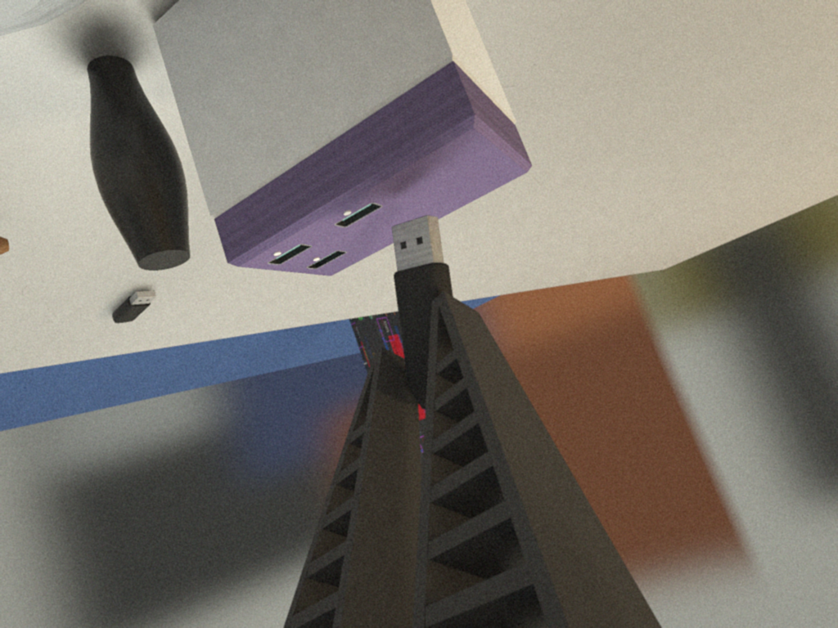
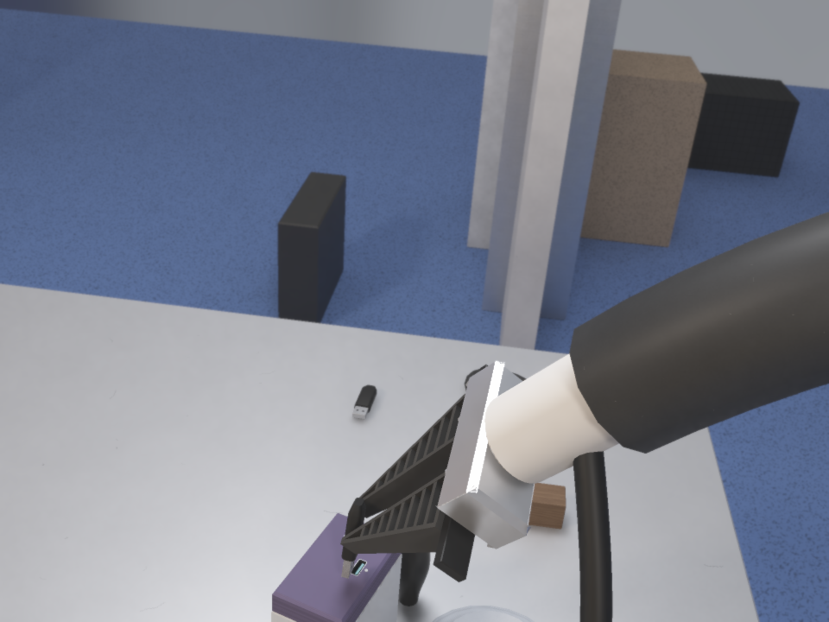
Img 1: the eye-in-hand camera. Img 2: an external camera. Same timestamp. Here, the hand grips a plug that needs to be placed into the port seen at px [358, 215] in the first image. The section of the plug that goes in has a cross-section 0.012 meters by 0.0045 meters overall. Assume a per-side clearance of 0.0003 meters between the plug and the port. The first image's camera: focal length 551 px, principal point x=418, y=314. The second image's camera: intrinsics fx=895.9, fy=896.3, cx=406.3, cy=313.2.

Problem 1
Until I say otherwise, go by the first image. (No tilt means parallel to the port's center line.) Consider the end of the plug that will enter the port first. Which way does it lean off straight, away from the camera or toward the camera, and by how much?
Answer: Toward the camera, 6.3°

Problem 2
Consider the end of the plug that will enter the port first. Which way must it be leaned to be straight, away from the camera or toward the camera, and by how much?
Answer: Away from the camera, 6.3°

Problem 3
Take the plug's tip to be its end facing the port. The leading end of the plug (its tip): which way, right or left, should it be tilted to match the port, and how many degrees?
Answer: Left, 12.2°

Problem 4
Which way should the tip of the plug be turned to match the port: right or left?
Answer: Left

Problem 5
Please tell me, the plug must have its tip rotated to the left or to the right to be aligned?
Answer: To the left.

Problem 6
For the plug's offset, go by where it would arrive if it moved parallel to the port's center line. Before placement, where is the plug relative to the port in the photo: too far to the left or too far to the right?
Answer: It's too far to the right.

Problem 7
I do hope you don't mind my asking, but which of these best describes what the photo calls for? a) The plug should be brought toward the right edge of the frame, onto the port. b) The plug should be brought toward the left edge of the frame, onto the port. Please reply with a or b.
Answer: b

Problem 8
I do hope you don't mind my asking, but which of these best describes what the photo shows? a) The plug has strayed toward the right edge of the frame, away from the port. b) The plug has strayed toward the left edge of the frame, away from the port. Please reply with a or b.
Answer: a

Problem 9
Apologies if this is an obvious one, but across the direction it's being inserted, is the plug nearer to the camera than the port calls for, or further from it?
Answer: nearer
